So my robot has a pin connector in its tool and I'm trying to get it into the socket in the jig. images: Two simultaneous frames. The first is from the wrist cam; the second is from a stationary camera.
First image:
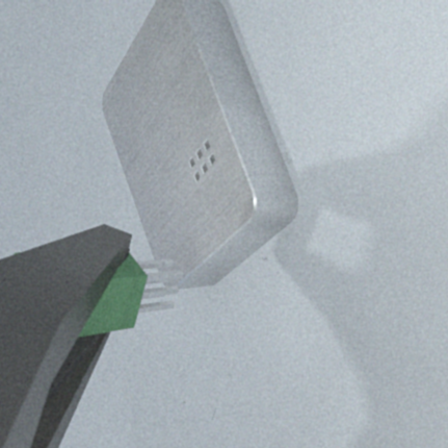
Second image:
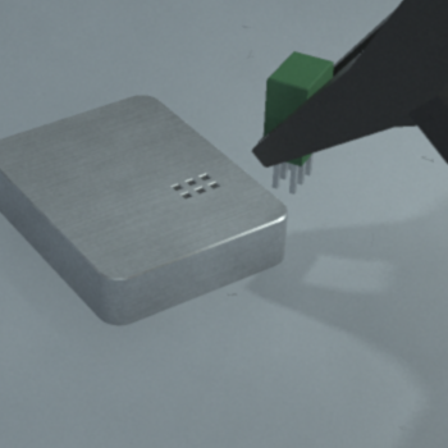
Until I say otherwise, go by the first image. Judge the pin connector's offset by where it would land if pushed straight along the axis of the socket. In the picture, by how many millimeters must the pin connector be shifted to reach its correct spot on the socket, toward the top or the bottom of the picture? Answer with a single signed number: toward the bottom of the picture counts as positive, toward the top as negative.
-24.4 mm

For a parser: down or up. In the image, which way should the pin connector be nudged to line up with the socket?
up

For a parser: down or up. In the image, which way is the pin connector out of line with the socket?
down

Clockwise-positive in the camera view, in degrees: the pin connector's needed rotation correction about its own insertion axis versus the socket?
29°

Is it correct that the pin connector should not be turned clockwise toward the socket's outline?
No

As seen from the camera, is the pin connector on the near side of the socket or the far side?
near

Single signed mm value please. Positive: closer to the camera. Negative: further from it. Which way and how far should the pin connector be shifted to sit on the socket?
-15.4

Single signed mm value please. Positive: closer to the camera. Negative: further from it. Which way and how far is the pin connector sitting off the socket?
15.4
